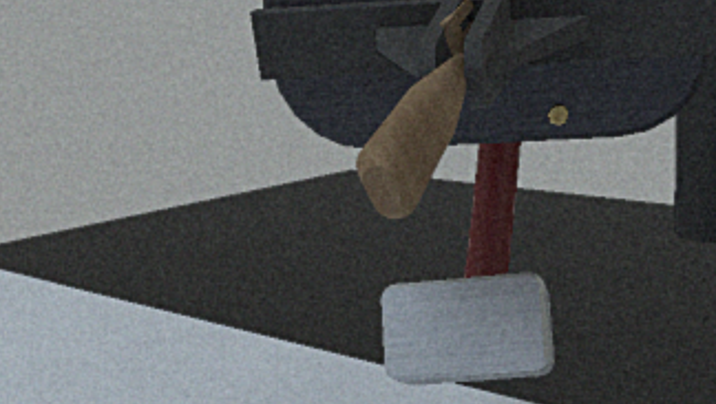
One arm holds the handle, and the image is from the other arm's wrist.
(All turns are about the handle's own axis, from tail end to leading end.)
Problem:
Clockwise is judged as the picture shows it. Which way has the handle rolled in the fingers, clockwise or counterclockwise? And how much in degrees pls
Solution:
18.8° counterclockwise
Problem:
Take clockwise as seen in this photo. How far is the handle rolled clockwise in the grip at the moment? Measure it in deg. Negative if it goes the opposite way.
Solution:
-18.8
